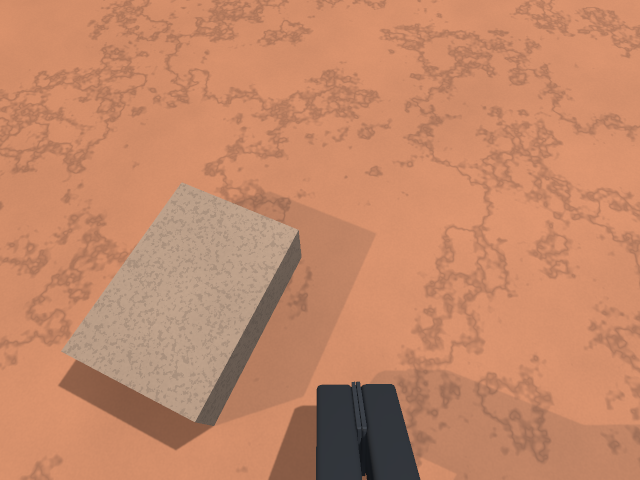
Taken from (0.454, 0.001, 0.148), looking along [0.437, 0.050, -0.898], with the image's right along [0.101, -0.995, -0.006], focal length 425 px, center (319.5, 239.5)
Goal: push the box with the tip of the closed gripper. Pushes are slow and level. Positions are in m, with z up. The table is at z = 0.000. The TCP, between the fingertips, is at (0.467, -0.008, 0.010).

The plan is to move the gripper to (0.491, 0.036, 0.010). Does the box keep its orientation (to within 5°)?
Yes
